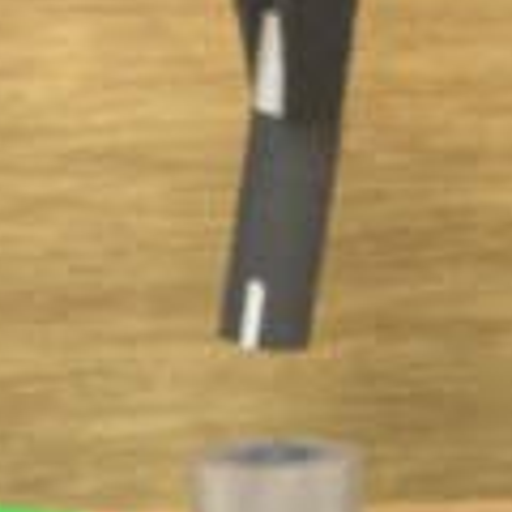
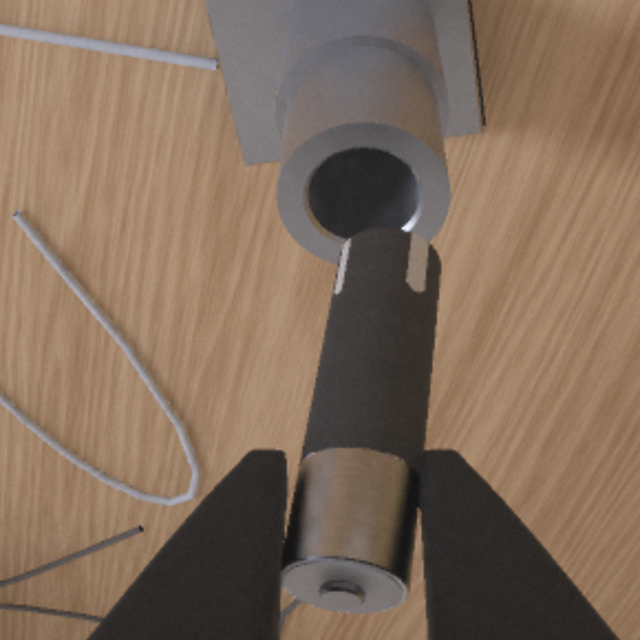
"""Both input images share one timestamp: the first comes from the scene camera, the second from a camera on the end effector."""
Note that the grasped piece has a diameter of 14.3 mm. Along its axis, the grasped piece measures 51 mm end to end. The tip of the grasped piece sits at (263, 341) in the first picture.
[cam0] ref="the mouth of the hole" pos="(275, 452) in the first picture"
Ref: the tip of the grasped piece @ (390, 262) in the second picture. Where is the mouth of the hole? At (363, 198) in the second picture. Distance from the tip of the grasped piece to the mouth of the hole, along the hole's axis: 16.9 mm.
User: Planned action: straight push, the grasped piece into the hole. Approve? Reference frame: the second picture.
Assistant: No. Tilt the grasped piece's back end 8° to the right and 9° toward the viewer, pivoting on its tip. Move the grasped piece 3.6 mm to the left. Then guide it straight in.
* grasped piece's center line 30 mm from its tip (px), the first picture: (292, 150)
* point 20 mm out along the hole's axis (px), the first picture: (270, 323)
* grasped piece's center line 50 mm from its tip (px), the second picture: (342, 589)
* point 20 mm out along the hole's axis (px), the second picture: (365, 278)
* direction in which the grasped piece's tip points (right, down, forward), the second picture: [0.13, -0.60, 0.79]
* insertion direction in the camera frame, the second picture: [0.00, -0.47, 0.88]
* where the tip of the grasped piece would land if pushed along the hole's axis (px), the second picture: (387, 195)
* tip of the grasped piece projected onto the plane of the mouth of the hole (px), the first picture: (267, 448)
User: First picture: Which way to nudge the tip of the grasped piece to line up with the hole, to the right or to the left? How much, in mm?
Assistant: right, 1.2 mm
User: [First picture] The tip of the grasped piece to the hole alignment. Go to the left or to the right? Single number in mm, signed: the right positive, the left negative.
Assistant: +1.2
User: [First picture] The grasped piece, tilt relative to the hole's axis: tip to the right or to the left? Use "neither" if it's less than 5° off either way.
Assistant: left
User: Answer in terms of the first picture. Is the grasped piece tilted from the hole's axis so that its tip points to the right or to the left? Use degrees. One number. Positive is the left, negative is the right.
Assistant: +10
